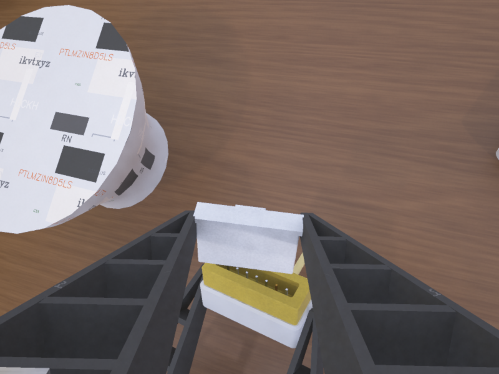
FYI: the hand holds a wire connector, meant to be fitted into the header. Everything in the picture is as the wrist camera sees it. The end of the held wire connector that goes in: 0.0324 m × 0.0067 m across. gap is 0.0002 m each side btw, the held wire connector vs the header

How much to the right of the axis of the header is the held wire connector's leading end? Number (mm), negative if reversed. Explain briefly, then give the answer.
Leading end at [246, 260], header at [256, 274]
Gap along the axis ≈ 15.1 mm
Pushed straight in, it lands at [247, 287]
Its miss has a component of 9.6 px to the left
Scale that way ≈ 2.7 px/mm
Offset = 9.6 / 2.7 = 3.6 mm
Answer: -3.6
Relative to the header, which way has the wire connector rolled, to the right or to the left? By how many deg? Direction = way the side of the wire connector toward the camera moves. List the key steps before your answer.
Across its leading end, its midline runs from [200, 254] to [293, 266]
Matched to the header, that would run from [206, 241] to [288, 280]
So it's rolled about 21° to the right
Answer: 21° right
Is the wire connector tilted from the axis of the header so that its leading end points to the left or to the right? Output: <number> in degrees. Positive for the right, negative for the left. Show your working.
Leading end at [246, 260]
20 mm back along its center line: [248, 221]
If it were straight, that would be at [245, 219]
The difference has a component of 3.4 px to the right
At about 3.18 px/mm, that's 3.4 / 3.18 = 1.1 mm
Its back end leans asin(1.1 / 20) = 3° that way, so its leading end points to the left
Answer: -3
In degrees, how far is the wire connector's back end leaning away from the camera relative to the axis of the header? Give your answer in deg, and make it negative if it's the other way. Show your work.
If it were straight, the wire connector would be seen about 40° from end-on
It's seen about 37° from end-on
Its back end leans 40 - 37 = 3° nearer to the camera, so its leading end points further from the camera
Answer: -3
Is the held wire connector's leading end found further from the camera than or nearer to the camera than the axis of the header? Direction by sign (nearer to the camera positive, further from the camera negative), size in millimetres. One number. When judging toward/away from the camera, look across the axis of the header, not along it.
6.2
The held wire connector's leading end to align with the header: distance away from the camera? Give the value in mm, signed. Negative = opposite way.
6.2
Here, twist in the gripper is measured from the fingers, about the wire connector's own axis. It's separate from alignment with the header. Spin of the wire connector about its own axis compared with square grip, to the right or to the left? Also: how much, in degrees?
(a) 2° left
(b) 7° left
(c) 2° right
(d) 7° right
b
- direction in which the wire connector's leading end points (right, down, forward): [-0.04, 0.71, 0.70]
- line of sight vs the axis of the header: 39°
